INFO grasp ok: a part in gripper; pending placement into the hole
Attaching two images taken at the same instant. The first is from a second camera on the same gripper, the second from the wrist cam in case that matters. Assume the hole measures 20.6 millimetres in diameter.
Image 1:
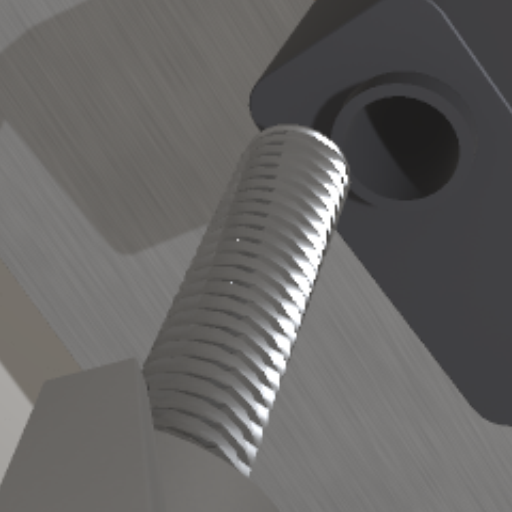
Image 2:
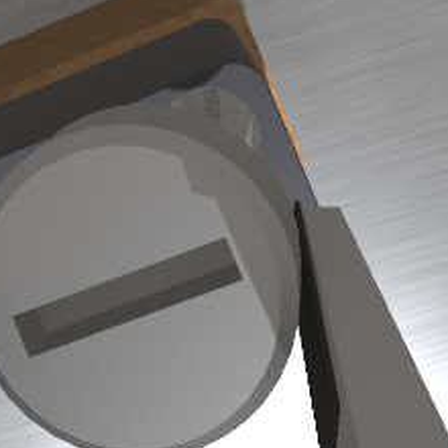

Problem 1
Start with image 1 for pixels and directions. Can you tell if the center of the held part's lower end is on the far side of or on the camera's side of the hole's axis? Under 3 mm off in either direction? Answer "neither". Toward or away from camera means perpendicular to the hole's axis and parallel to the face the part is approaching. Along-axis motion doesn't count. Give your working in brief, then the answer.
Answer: Image 1: tip at (297, 167), hole at (400, 149)
Image 2: tip at (210, 137), hole at (191, 207)
Let g be the gap along the axis, d the offset away from image 1's camera, and s the offset to the right in image 1
s ≈ -15.1 mm
In image 1 it looks 9.3 mm out along the axis: 0.46 g + 0.88 d + 0.07 s = 9.3
In image 2 it looks -12.3 mm out along the axis: 0.28 g - 0.67 d + 0.69 s = -12.3
Solving: g = 9.5 mm, d = 6.8 mm
So: Far side
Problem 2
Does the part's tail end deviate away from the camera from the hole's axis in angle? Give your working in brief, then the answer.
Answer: If it were straight, the part would be seen about 30° from end-on
It's seen about 39° from end-on
Its tail end leans 39 - 30 = 9° away from the camera, so its tip points towards the camera
So: Yes
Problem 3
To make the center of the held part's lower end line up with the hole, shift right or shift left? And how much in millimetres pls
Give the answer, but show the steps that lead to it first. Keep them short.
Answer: Tip at (297, 167), hole at (400, 149)
Gap along the axis ≈ 9.3 mm
Pushed straight in, it lands at (309, 145)
Its miss has a component of 83.8 px left
Scale that way ≈ 5.57 px/mm
Offset = 83.8 / 5.57 = 15.0 mm
So: Right, 15.0 mm
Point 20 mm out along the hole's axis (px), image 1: (379, 202)
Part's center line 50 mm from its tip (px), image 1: (215, 368)
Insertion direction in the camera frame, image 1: [0.35, -0.49, 0.80]
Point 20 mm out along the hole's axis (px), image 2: (196, 239)
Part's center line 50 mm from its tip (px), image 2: (176, 202)
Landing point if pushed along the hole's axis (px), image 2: (207, 126)
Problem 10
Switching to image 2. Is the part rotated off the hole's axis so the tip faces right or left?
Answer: Right
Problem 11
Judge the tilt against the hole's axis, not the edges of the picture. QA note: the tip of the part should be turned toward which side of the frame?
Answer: Left
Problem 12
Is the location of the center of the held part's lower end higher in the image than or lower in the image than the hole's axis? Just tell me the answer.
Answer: Higher
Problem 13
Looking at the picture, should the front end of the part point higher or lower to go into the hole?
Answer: higher
